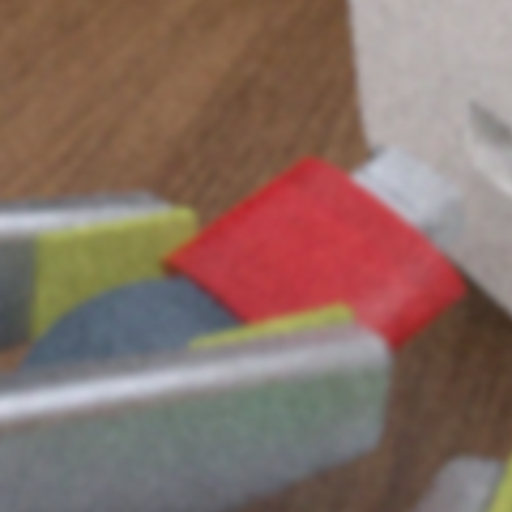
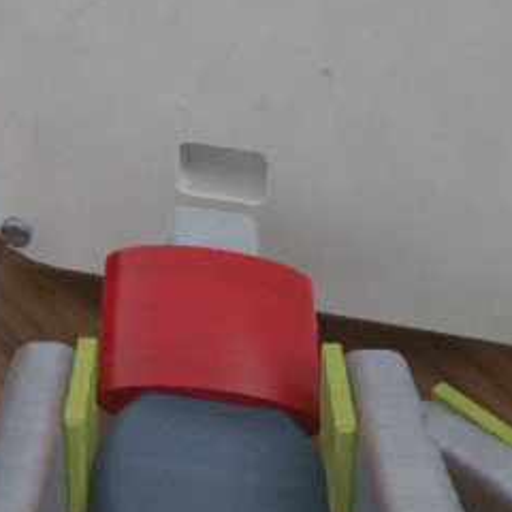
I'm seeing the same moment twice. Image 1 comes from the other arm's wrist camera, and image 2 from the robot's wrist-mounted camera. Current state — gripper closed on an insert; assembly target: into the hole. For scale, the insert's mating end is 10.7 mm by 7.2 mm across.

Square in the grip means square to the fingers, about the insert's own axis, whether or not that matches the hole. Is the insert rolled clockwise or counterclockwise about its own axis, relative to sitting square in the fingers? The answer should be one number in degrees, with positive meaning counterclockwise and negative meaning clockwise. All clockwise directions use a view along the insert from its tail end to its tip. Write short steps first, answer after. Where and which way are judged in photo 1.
Across its tip, its midline runs from (397, 164) to (464, 212)
Square in the fingers, that would run from (399, 172) to (462, 204)
So it's rolled about 13° clockwise
Answer: -13
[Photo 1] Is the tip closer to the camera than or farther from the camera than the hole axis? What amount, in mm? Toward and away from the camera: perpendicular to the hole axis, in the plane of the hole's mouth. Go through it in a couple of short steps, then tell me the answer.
Photo 1: tip at (430, 187), hole at (492, 147)
Photo 2: tip at (209, 227), hole at (222, 173)
Let g be the gap along the axis, d the offset away from photo 1's camera, and s the offset downward in photo 1
s ≈ 2.0 mm
In photo 1 it looks 7.4 mm out along the axis: 0.91 g + 0.42 d = 7.4
In photo 2 it looks 0.4 mm across the axis (right is positive): -0.72 d + 0.7 s = 0.4
Solving: g = 7.5 mm, d = 1.4 mm
Answer: farther, 1.4 mm
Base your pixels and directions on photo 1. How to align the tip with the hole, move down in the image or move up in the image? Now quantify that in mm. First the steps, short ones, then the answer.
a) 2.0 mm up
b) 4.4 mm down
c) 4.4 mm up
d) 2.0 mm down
Tip at (430, 187), hole at (492, 147)
Gap along the axis ≈ 7.5 mm
Pushed straight in, it lands at (493, 166)
Its miss has a component of 19.0 px down in the image
Scale that way ≈ 9.39 px/mm
Offset = 19.0 / 9.39 = 2.0 mm
Answer: a
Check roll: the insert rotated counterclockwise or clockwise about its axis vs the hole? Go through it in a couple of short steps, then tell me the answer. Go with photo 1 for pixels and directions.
Across its tip, its midline runs from (397, 164) to (464, 212)
Matched to the hole, that would run from (399, 172) to (462, 204)
So it's rolled about 13° clockwise
Answer: clockwise
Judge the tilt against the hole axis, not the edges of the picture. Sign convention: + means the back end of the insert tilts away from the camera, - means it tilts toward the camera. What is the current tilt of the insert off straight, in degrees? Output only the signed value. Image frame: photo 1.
-2
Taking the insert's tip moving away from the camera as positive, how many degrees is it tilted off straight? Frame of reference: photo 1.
2°
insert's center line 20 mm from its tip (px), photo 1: (275, 305)
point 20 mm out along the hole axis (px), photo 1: (315, 204)
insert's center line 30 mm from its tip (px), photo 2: (209, 463)
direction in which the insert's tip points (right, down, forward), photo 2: [0.06, -0.70, 0.71]
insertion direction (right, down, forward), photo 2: [0.26, -0.50, 0.83]
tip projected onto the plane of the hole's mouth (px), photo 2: (221, 189)
